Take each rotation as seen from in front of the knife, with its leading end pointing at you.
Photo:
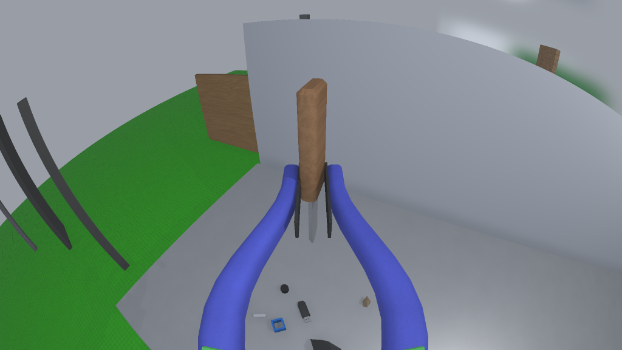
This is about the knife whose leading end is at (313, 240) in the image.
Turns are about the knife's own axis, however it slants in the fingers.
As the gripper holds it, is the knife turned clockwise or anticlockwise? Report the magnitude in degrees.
15° anticlockwise

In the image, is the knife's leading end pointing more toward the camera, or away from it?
Away
